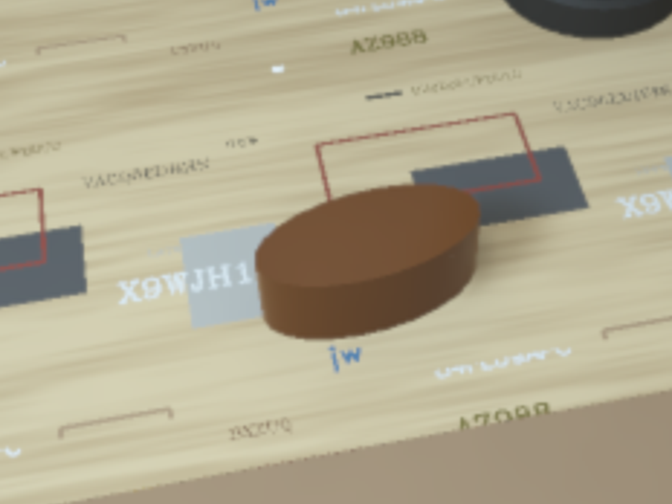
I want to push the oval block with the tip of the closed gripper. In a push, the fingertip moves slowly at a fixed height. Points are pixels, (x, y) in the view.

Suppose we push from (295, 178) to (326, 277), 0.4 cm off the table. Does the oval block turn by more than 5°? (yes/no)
yes
